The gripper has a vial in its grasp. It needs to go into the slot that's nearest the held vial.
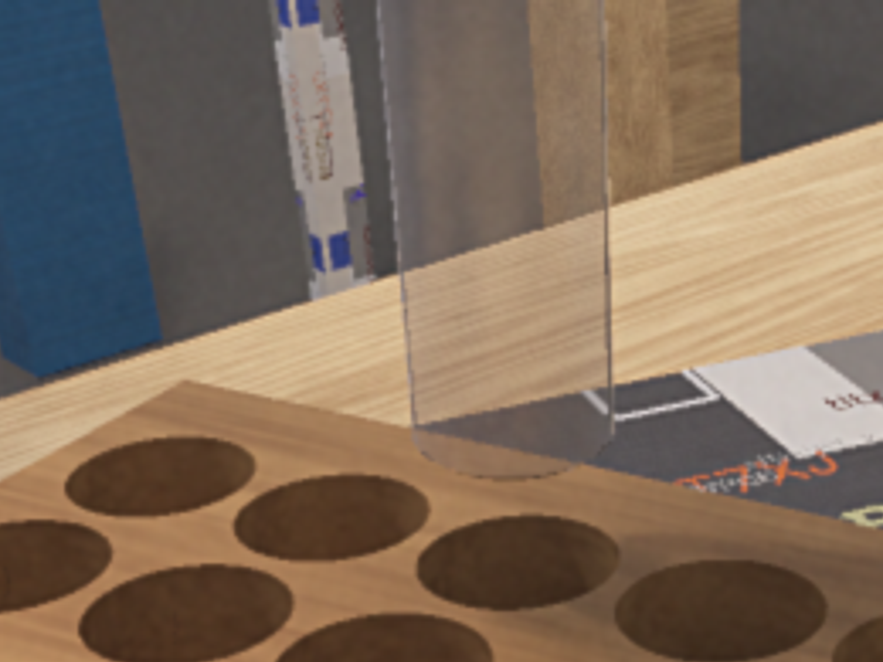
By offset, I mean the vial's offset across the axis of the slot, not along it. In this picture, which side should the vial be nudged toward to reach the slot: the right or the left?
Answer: It should be nudged toward the left.

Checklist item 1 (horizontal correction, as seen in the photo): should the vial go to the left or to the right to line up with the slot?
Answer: Left

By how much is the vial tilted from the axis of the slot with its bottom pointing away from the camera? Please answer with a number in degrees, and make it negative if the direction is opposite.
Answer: 2

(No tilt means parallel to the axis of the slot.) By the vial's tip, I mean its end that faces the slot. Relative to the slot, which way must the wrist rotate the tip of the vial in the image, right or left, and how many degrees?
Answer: Right, 2 degrees

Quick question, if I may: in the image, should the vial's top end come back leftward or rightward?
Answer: It should come back 2° leftward.
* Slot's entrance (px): (518, 560)
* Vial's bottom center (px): (514, 439)
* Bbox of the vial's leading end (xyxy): [423, 401, 603, 479]
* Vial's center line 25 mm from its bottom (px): (504, 251)
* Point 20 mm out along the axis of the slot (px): (505, 422)
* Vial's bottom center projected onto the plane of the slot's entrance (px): (525, 561)
